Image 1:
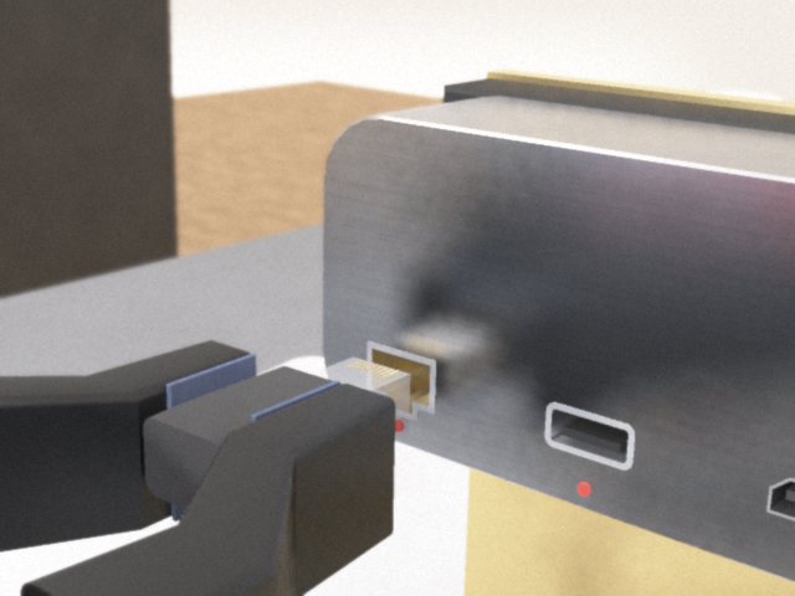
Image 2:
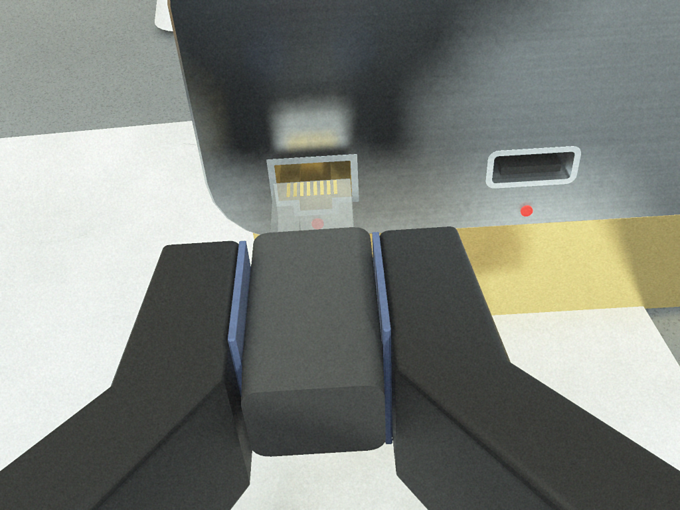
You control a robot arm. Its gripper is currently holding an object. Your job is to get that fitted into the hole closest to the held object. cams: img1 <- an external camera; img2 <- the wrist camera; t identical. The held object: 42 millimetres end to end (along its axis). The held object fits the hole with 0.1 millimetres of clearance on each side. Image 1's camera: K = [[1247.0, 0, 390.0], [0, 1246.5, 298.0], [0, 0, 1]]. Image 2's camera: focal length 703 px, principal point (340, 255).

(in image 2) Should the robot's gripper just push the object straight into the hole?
Yes. It's lined up and straight, so guide it straight in.
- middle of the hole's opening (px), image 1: (400, 376)
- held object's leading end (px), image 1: (382, 384)
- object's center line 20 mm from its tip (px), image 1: (294, 421)
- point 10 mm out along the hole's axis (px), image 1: (360, 394)
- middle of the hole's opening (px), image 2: (313, 181)
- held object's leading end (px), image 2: (313, 197)
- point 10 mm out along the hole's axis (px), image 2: (314, 219)
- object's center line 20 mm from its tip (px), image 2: (314, 286)
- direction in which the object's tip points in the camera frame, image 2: [-0.03, -0.65, 0.76]
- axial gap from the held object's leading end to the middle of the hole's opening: 4.6 mm
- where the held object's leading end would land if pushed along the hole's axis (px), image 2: (313, 181)
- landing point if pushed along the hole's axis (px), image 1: (400, 376)
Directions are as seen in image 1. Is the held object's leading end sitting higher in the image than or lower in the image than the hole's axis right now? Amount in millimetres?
0.0 mm
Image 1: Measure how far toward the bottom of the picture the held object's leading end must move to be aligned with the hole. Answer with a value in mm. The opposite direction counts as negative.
0.0
